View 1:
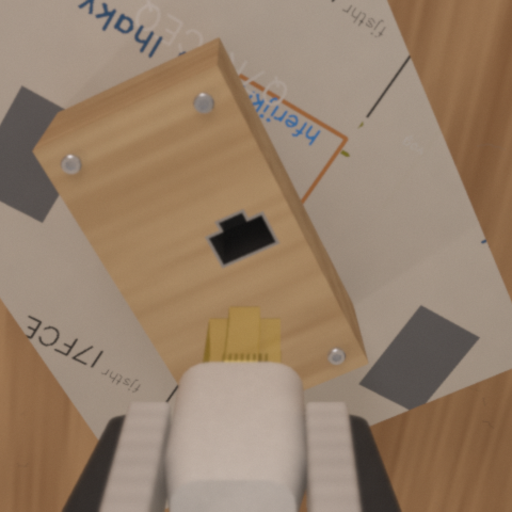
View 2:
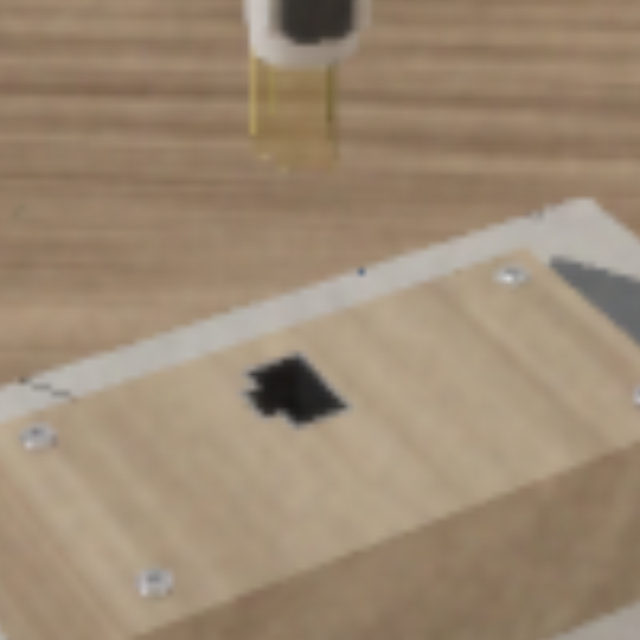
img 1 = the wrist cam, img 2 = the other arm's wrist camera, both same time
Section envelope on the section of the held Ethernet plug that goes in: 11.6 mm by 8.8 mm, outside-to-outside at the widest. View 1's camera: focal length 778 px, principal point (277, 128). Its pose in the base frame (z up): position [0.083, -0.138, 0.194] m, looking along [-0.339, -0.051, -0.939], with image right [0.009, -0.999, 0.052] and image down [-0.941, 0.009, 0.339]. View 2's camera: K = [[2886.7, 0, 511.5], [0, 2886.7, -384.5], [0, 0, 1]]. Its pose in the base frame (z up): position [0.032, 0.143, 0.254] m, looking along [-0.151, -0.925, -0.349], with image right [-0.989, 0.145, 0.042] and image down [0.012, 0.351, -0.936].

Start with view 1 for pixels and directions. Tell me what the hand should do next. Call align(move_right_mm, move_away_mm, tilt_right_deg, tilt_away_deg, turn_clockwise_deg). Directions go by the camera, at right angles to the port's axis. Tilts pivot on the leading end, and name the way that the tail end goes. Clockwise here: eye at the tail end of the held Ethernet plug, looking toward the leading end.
align(-0.1, 0.1, 3, 1, -25)
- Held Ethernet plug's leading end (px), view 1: (245, 335)
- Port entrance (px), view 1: (242, 240)
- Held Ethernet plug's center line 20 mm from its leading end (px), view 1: (239, 416)
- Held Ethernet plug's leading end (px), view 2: (301, 141)
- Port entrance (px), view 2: (297, 390)
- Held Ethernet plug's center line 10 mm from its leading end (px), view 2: (301, 65)
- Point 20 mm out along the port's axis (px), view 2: (300, 241)
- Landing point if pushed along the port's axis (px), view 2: (296, 389)
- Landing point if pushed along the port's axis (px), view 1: (243, 239)
